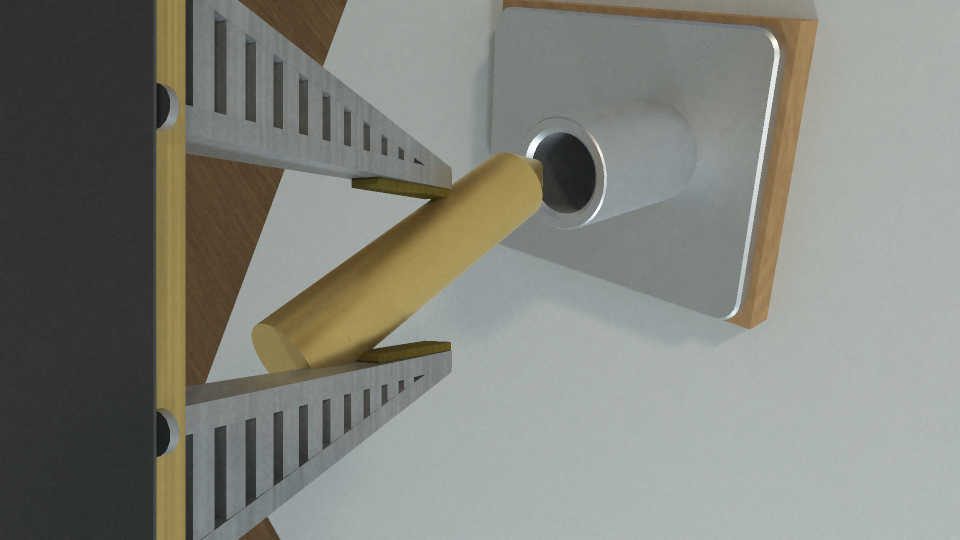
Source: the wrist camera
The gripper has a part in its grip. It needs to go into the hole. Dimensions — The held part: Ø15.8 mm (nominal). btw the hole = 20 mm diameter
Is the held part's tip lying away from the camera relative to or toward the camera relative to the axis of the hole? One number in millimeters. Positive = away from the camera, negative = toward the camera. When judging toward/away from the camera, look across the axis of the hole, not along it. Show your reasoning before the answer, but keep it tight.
Tip at (536, 166), hole at (559, 174)
Gap along the axis ≈ 12.3 mm
Pushed straight in, it lands at (570, 158)
Its miss has a component of 14.2 px toward the camera
Scale that way ≈ 3.22 px/mm
Offset = 14.2 / 3.22 = 4.4 mm
Final answer: -4.4
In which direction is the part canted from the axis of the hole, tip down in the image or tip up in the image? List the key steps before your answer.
Tip at (536, 166)
50 mm back along its center line: (389, 280)
If it were straight, that would be at (360, 206)
The difference has a component of 79.6 px down in the image
At about 5.33 px/mm, that's 79.6 / 5.33 = 14.9 mm
Its back end leans asin(14.9 / 50) = 17° that way, so its tip points up in the image
Final answer: Up
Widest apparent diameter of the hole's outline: 83 px
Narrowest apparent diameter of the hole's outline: 63 px
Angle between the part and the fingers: 35°
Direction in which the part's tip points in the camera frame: [0.60, -0.51, 0.61]
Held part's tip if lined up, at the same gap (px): (525, 182)
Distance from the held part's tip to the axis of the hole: 5.3 mm
